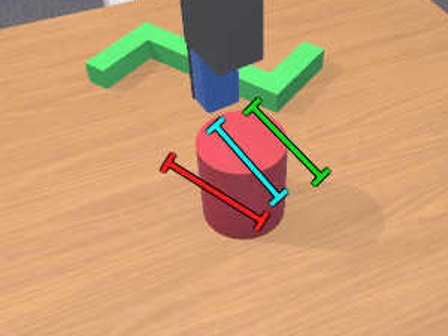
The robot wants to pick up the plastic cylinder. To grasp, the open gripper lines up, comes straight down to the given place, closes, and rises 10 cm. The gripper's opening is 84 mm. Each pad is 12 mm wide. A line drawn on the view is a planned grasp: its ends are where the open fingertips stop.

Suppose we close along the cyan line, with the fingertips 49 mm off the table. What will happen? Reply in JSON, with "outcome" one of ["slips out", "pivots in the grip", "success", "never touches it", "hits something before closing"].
{"outcome": "success"}
